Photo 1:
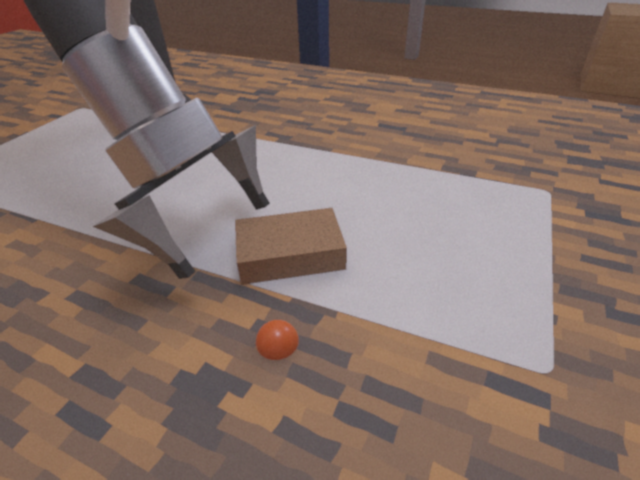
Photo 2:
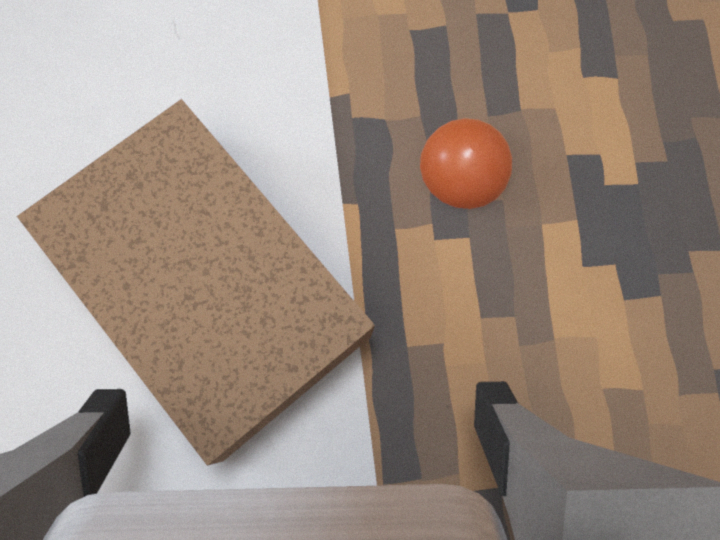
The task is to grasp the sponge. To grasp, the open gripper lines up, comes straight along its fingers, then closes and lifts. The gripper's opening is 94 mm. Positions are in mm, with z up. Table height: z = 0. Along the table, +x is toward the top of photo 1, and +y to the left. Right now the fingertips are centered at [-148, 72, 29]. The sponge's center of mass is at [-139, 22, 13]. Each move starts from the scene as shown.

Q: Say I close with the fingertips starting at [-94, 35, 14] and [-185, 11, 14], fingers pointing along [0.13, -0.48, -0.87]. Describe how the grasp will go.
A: It's held firmly, and lifts cleanly.

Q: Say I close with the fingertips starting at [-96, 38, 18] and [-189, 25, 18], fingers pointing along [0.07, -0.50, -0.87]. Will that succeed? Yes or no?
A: Yes

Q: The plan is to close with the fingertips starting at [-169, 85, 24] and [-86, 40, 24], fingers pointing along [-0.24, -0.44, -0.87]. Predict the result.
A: It slips out of the fingers as they lift.

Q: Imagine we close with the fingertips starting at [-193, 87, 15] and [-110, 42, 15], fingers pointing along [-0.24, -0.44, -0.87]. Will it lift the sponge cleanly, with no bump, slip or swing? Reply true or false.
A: false

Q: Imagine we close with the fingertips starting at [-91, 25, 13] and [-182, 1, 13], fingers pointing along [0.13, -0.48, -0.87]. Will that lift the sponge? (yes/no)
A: yes

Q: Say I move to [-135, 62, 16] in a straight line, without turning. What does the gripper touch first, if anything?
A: Nothing

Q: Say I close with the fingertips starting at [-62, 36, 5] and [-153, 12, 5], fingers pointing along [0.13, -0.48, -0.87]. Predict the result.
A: A finger hits the sponge on the way in.

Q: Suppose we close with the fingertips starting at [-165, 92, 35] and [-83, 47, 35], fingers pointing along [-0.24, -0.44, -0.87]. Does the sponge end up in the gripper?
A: No

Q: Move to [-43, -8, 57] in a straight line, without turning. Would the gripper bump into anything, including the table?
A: No.

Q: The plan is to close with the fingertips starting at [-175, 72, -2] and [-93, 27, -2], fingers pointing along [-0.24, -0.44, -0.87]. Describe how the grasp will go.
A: A finger hits the table on the way in.

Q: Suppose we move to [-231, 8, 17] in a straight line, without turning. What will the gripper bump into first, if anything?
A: The sponge
